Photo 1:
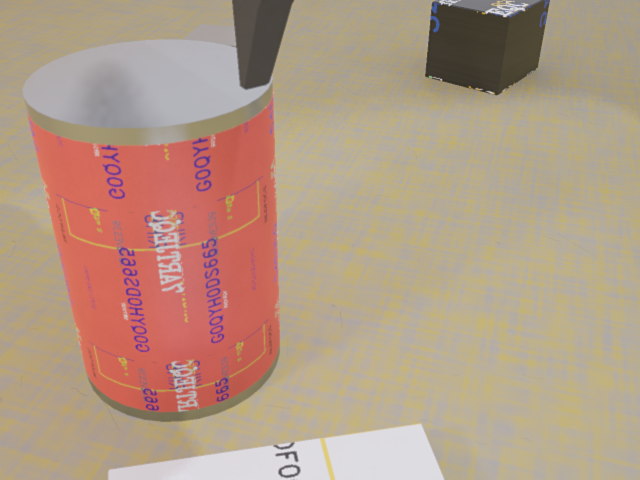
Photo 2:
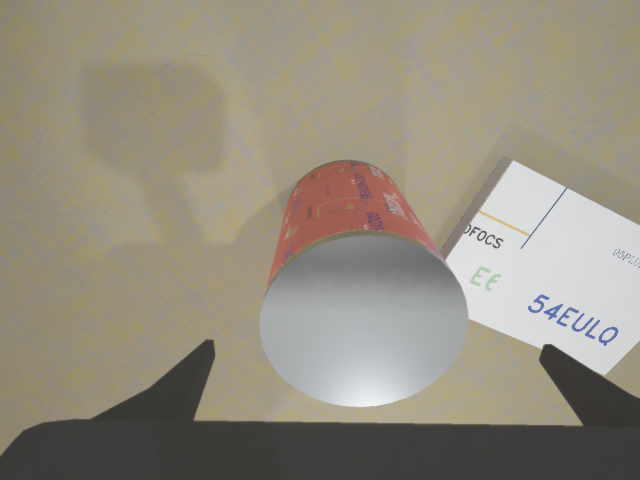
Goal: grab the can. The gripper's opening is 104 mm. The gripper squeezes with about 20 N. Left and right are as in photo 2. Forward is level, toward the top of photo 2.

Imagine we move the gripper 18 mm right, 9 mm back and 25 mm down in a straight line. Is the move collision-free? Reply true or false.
false
